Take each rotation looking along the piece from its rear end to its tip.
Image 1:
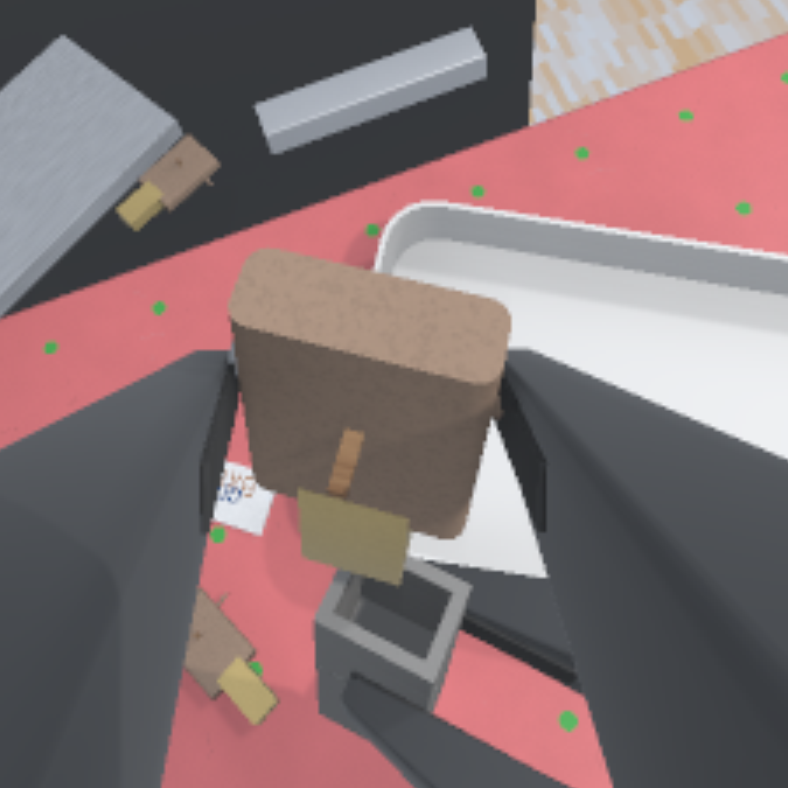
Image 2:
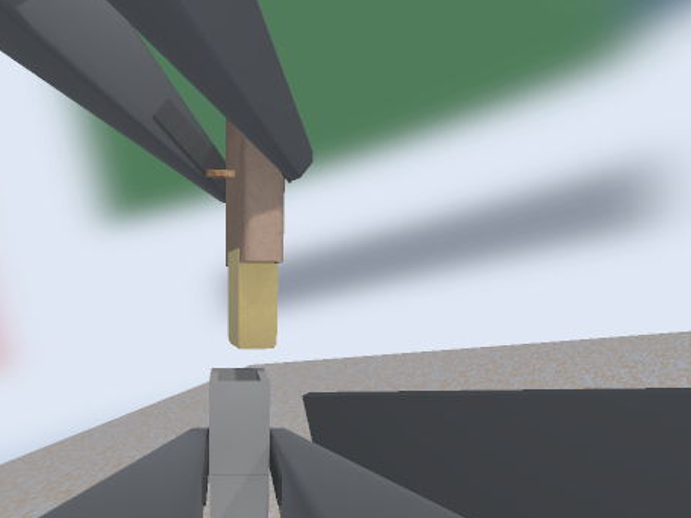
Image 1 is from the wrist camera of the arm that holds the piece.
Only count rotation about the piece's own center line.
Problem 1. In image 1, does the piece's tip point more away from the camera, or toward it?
away
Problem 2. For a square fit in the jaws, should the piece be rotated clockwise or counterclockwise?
counterclockwise
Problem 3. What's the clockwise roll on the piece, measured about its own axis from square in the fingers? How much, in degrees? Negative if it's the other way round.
16
